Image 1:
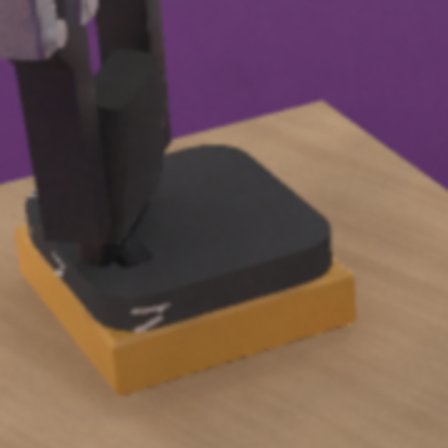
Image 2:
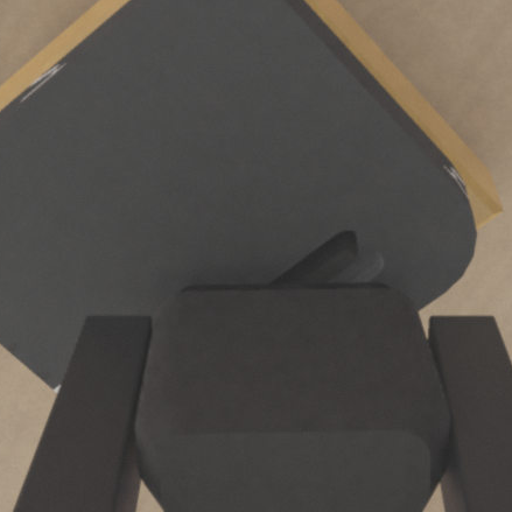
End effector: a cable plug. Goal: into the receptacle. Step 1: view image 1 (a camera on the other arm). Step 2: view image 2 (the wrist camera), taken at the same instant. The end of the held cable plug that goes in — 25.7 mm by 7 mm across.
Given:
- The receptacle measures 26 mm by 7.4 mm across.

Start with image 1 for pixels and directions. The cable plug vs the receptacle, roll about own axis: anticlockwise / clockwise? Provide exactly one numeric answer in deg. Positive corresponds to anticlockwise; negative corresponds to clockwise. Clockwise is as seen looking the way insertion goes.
-41
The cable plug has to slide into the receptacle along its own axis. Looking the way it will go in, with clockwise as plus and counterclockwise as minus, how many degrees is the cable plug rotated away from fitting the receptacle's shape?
+41°
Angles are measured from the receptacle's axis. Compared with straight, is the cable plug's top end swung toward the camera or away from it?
The top end is swung toward the camera.
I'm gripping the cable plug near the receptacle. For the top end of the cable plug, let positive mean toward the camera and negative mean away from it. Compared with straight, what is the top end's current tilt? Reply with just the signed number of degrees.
5
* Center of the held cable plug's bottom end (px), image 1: [113, 232]
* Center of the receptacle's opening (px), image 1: [113, 237]
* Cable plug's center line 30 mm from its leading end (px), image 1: [118, 96]
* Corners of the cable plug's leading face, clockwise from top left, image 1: [117, 197], [151, 204], [108, 270], [73, 262]
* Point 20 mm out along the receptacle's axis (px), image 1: [102, 144]
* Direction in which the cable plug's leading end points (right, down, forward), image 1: [-0.08, 0.83, 0.55]
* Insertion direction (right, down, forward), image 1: [0.07, 0.87, 0.49]
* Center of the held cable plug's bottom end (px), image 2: [285, 310]
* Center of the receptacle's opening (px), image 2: [286, 305]
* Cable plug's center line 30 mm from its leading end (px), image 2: [294, 455]
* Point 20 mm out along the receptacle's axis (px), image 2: [286, 419]
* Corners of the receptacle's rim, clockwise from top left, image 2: [185, 345], [351, 223], [391, 264], [226, 383]
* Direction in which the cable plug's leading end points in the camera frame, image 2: [-0.03, -0.23, 0.97]
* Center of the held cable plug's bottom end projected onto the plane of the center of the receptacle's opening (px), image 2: [285, 305]
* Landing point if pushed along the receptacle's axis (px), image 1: [114, 237]
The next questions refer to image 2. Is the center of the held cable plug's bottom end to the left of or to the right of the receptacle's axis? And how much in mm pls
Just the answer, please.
Left, 0.1 mm
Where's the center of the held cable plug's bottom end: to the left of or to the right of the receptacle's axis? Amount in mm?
Left, 0.1 mm
